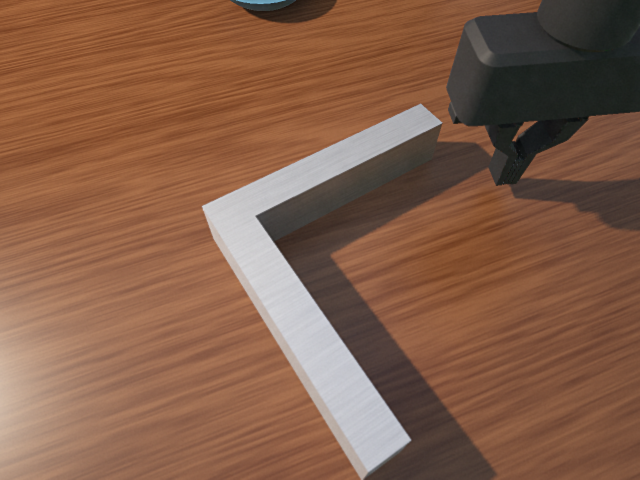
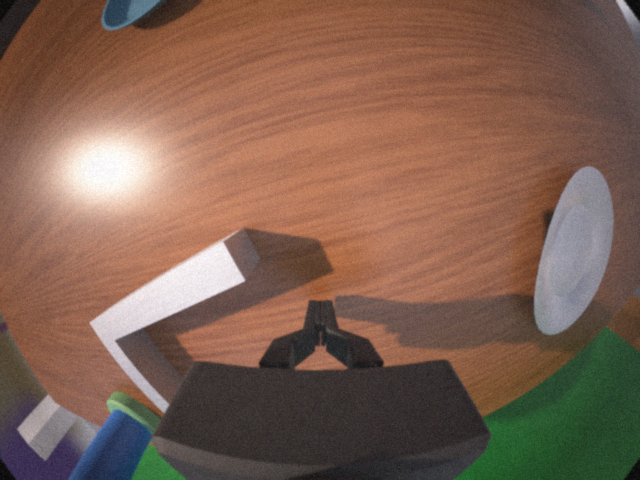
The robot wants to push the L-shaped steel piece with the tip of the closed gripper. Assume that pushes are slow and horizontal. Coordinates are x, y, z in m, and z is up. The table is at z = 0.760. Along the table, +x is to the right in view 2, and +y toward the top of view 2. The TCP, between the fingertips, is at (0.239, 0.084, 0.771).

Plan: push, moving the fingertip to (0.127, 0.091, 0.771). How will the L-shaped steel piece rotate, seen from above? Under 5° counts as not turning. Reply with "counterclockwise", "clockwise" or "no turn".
counterclockwise
